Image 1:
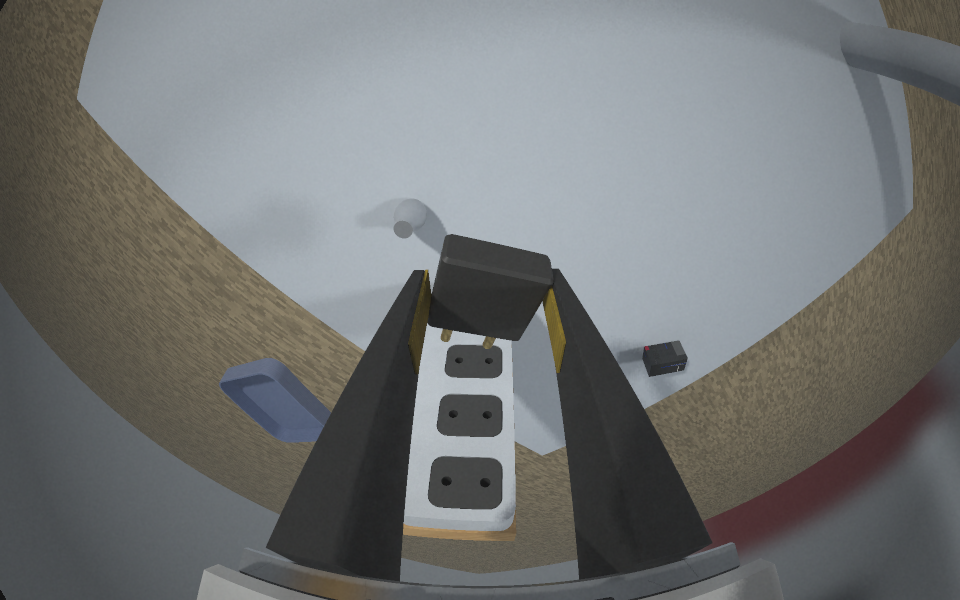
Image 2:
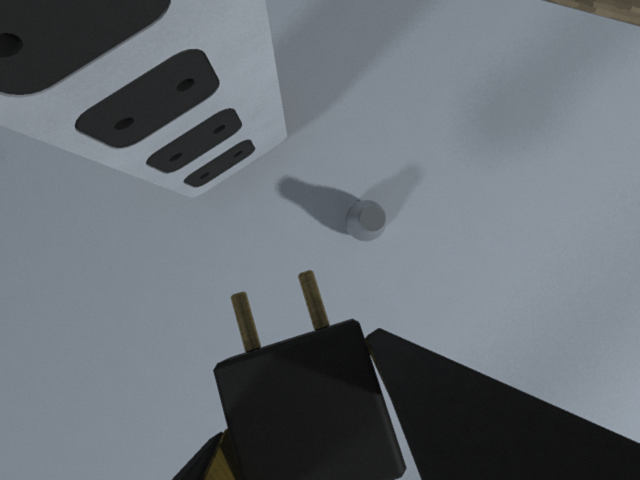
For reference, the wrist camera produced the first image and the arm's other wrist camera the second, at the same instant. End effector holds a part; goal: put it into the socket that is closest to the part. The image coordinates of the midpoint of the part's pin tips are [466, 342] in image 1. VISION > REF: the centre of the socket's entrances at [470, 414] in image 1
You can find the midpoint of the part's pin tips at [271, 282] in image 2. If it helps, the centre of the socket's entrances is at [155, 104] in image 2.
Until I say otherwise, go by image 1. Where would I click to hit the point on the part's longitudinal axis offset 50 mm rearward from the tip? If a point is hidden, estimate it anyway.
[498, 261]

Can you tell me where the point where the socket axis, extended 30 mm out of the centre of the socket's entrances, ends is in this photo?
[467, 381]

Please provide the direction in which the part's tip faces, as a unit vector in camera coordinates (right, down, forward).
[-0.26, 0.63, 0.73]

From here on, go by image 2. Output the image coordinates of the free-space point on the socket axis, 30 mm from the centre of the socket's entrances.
[218, 199]

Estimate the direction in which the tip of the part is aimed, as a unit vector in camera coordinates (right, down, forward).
[-0.30, -0.94, 0.17]

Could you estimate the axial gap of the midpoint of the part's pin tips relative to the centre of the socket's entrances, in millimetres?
56.3 mm

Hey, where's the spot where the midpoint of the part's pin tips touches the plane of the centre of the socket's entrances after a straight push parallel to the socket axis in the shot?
[154, 106]

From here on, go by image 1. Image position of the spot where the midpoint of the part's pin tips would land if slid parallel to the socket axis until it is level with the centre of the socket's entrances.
[471, 413]

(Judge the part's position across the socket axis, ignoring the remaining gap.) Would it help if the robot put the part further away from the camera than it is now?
No

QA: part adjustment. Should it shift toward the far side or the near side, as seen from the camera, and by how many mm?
Near side, 0.9 mm

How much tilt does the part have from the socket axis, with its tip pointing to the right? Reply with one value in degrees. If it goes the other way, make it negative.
-14

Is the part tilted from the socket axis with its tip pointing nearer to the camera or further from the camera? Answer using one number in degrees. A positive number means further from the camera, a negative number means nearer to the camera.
13

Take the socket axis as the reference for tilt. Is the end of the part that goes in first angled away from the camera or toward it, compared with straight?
away

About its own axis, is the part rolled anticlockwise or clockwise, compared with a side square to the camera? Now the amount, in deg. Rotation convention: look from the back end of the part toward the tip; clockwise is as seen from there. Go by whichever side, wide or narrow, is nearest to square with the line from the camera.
Anticlockwise, 15 degrees

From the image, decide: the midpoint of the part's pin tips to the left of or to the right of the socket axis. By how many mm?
Right, 0.6 mm

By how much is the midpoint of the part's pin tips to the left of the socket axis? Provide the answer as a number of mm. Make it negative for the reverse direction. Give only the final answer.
-0.6

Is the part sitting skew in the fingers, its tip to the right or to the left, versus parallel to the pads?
Left
